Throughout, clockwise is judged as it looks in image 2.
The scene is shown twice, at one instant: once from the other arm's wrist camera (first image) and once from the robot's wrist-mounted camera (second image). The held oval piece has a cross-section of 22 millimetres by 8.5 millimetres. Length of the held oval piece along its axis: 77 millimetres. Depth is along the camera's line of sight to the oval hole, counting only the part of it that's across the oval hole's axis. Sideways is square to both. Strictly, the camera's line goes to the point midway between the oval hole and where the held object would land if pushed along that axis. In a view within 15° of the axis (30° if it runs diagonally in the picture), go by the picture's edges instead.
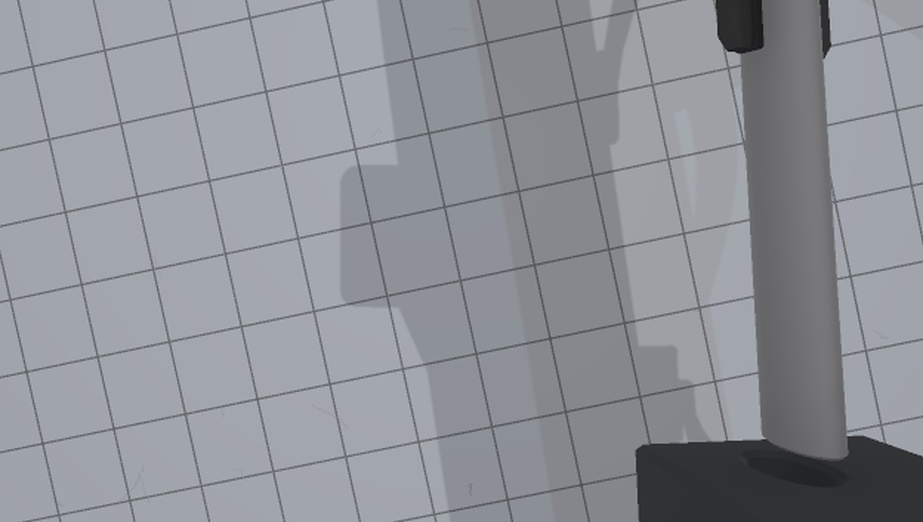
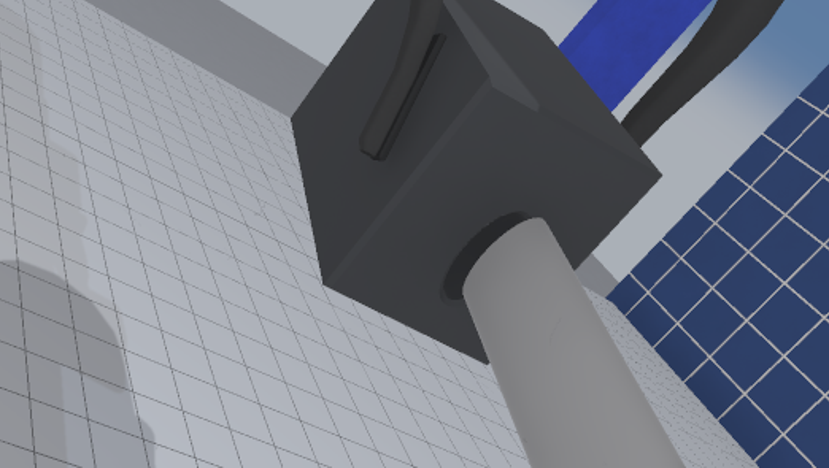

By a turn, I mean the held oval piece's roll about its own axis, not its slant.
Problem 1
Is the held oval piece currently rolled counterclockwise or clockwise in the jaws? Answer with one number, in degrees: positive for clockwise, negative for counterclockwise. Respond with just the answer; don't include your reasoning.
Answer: 31
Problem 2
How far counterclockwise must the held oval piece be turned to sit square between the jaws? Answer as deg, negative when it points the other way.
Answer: 31
